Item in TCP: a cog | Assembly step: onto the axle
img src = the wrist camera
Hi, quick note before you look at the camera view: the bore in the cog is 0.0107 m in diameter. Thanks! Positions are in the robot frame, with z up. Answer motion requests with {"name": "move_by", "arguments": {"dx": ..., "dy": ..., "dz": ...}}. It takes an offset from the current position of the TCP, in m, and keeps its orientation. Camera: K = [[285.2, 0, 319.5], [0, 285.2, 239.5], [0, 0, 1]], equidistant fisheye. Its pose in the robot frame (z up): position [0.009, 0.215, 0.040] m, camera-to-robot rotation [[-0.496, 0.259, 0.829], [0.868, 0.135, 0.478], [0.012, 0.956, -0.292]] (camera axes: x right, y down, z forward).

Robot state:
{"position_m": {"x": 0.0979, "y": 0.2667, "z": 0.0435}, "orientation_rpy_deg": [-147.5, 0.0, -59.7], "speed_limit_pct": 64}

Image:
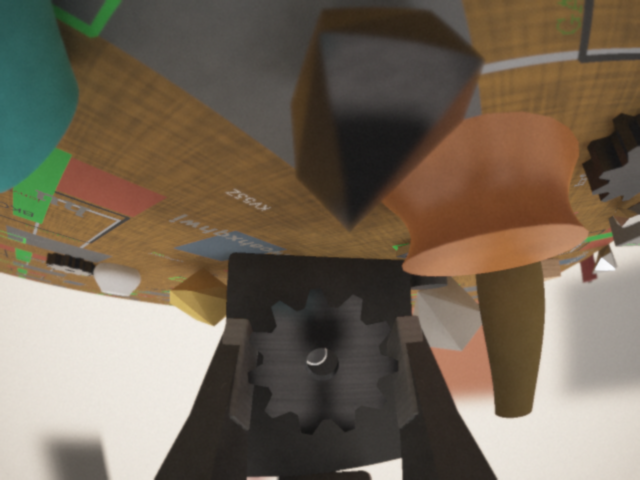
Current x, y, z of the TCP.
{"x": 0.0979, "y": 0.2667, "z": 0.0435}

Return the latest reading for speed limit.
64%

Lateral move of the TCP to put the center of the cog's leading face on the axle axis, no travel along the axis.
{"name": "move_by", "arguments": {"dx": 0.0000, "dy": 0.0000, "dz": -0.0018}}
